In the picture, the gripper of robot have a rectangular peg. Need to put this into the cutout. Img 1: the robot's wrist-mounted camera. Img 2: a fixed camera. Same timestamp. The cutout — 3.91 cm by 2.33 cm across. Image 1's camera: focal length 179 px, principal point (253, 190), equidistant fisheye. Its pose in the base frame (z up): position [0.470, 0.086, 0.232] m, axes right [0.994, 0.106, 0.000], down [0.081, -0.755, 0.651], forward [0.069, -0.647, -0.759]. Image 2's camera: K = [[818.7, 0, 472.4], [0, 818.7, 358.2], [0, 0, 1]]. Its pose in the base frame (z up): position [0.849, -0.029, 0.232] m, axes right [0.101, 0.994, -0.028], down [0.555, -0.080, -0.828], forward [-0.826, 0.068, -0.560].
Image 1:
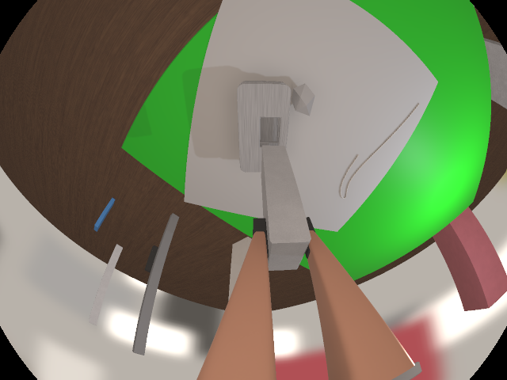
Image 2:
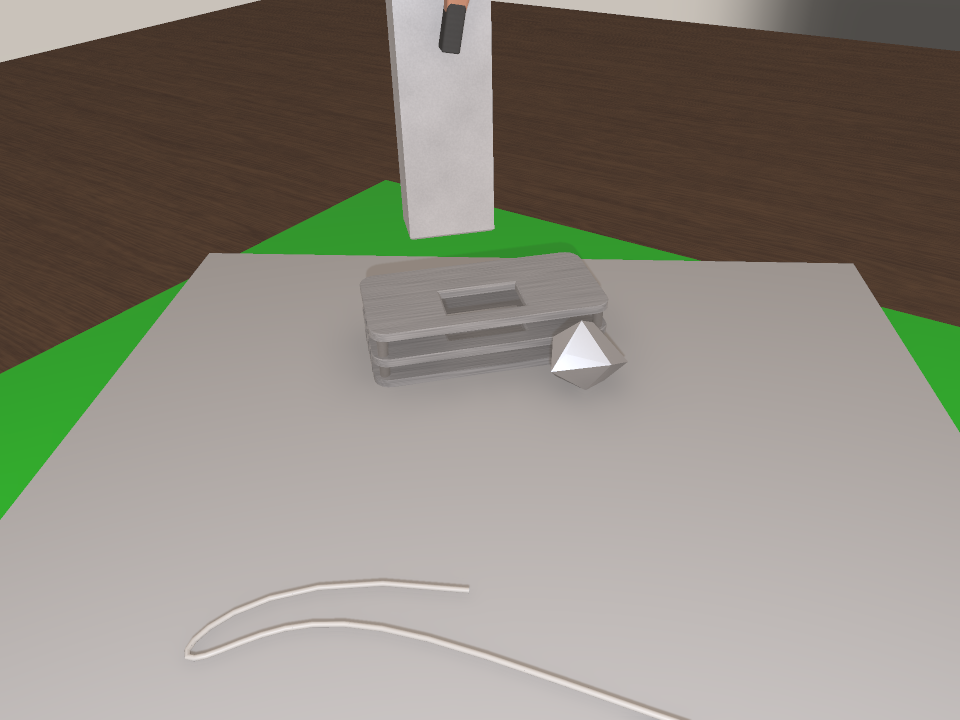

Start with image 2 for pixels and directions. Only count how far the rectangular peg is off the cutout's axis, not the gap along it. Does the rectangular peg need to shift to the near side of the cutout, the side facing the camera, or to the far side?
far
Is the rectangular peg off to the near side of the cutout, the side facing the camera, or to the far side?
near
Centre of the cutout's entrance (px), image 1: (269, 133)
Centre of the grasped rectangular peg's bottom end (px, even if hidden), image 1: (272, 161)
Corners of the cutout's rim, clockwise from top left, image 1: (260, 117), (280, 118), (278, 147), (259, 147)
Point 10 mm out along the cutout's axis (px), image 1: (270, 136)
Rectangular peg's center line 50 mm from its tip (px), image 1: (277, 192)
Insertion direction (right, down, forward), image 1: [0.00, -0.65, 0.76]
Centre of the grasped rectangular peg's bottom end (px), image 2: (448, 225)
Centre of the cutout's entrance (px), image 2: (482, 297)
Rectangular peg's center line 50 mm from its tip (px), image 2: (442, 118)
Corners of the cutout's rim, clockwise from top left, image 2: (439, 291), (514, 282), (526, 304), (447, 314)
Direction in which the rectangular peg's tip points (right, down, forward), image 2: [0.03, 0.83, 0.56]
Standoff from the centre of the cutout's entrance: 40.6 mm
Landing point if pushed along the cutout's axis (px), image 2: (451, 302)
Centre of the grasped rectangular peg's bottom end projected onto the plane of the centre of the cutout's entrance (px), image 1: (269, 144)
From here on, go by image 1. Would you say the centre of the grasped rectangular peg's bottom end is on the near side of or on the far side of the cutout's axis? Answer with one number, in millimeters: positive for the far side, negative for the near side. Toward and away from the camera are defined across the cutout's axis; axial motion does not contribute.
15.0
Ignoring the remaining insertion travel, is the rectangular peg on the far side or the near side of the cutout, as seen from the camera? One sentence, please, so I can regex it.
It is on the far side.
